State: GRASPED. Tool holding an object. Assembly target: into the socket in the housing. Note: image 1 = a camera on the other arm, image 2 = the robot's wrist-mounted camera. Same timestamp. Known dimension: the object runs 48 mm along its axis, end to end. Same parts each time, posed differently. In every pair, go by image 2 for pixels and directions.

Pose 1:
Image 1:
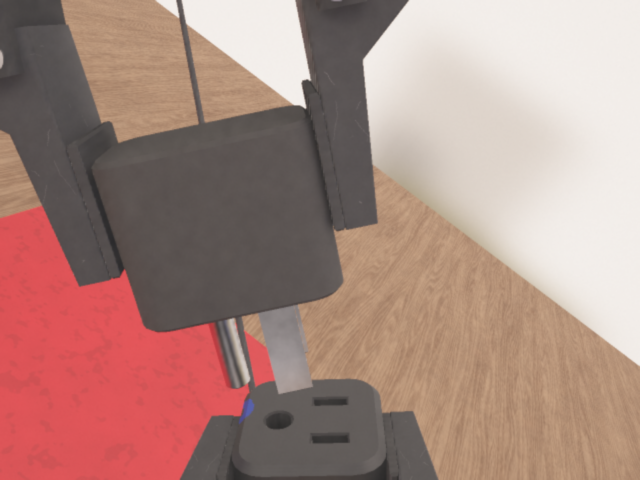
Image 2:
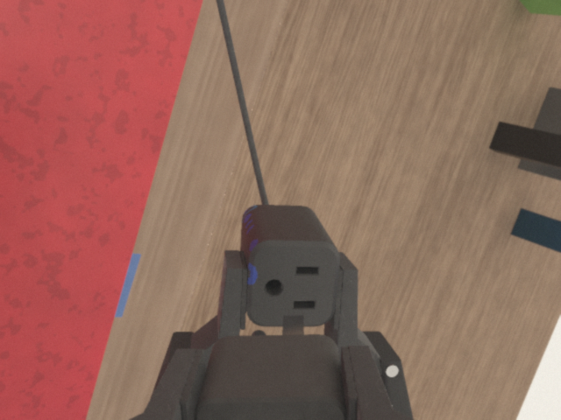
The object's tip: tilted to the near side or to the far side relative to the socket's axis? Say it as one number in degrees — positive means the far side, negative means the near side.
2
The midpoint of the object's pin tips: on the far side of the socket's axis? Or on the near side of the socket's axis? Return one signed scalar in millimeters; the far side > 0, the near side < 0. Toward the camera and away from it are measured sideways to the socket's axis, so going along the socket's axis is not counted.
6.5
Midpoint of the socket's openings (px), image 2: (291, 288)
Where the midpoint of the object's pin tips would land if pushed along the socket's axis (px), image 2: (271, 311)

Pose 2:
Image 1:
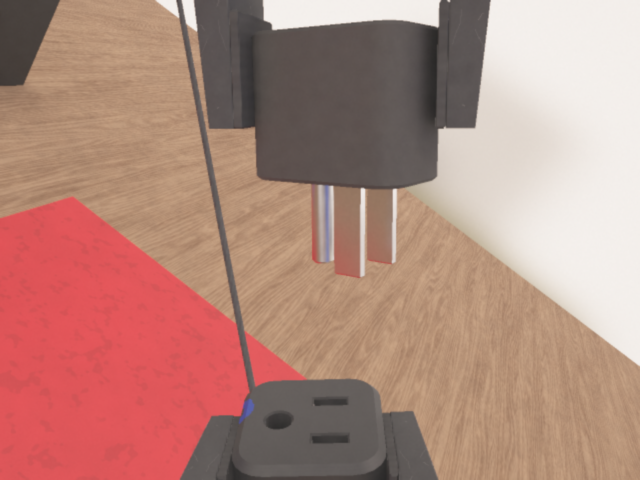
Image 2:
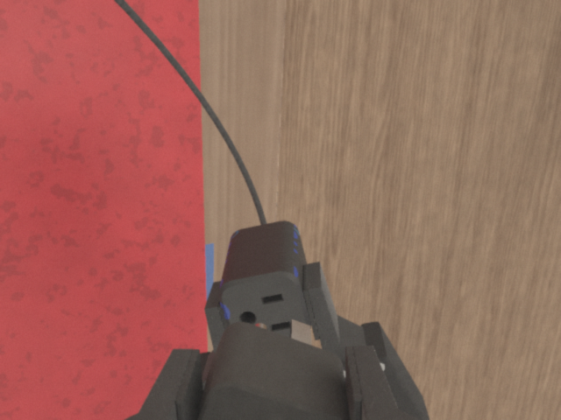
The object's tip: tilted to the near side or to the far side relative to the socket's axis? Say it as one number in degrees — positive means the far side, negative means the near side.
8
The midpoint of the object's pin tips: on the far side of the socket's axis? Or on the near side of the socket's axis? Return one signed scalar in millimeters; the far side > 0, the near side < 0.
-14.5
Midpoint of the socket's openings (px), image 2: (263, 315)
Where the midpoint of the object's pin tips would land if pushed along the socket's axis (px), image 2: (279, 283)

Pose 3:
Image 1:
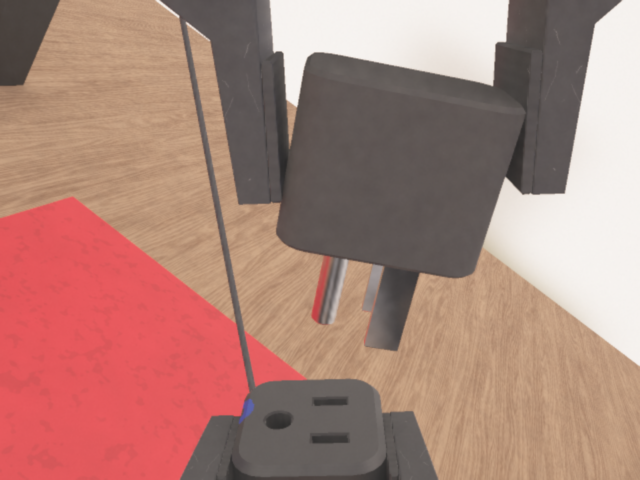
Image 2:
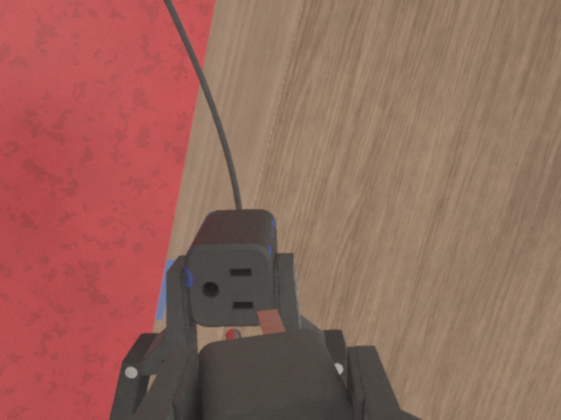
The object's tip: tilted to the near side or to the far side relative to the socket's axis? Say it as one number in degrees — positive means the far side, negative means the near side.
0
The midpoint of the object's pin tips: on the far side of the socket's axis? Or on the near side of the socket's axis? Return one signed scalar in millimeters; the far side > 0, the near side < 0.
0.6
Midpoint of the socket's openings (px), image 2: (226, 289)
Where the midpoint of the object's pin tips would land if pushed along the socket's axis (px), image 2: (256, 297)

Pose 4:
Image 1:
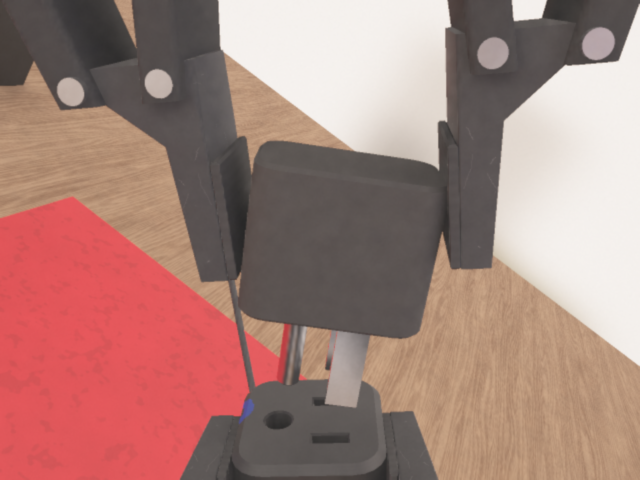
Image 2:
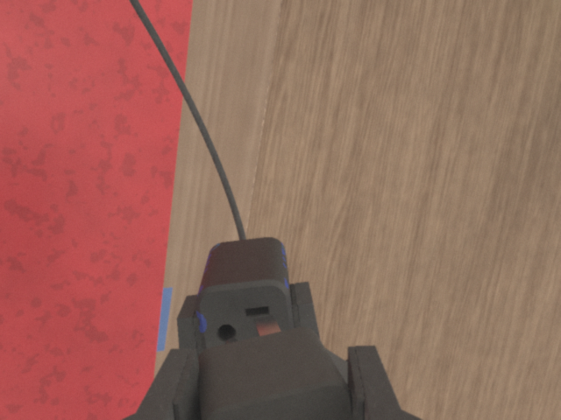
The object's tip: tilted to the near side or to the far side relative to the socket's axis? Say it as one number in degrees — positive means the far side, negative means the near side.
3
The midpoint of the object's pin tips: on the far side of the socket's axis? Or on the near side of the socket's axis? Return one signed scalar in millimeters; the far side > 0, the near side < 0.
-1.3
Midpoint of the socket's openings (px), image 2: (244, 330)
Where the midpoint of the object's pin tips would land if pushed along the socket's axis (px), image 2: (250, 327)
